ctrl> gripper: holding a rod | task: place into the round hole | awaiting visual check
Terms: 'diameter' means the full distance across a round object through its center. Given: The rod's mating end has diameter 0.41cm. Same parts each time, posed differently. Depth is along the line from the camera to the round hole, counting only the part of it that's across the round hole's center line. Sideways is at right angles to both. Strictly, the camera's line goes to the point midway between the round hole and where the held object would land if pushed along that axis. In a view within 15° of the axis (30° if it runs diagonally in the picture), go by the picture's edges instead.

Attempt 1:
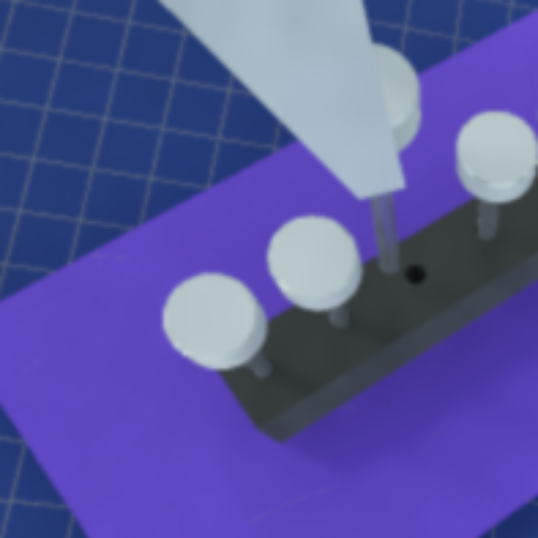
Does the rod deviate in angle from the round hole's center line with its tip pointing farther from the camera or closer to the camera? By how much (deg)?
5° closer

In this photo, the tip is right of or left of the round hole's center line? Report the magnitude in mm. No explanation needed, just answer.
5.1 mm left

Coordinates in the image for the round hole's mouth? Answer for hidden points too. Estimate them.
[415, 273]

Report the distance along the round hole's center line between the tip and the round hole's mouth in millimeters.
8.0 mm

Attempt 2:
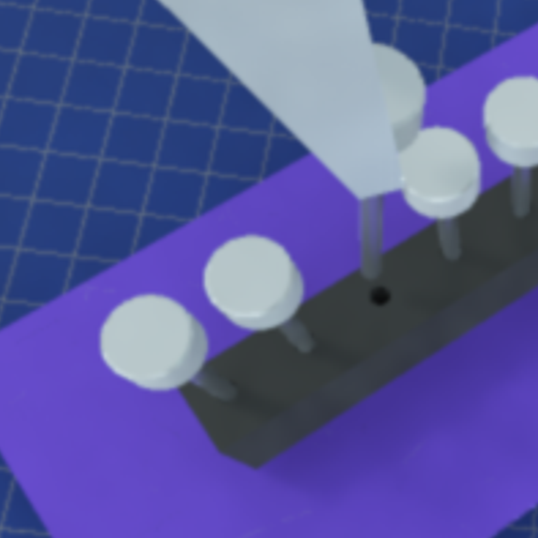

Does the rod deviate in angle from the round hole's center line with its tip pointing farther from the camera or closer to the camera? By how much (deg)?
0°

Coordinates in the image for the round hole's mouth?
[379, 295]

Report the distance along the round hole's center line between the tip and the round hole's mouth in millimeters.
10.3 mm

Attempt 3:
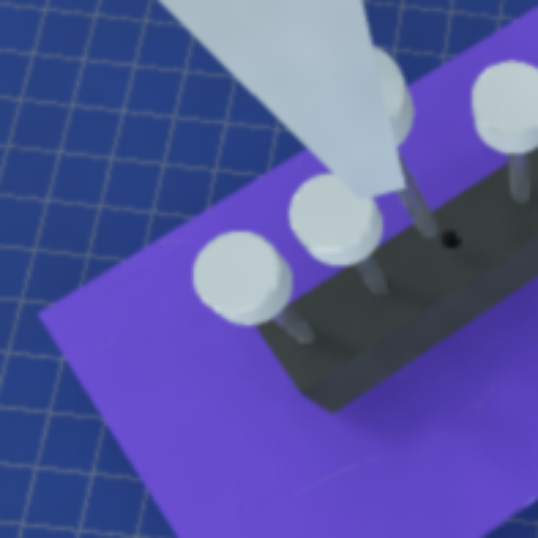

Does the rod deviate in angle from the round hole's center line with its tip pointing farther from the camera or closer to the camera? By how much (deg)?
4° farther

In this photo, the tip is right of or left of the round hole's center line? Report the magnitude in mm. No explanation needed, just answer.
3.7 mm left

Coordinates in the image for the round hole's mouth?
[451, 239]

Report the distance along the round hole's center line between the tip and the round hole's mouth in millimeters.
8.5 mm
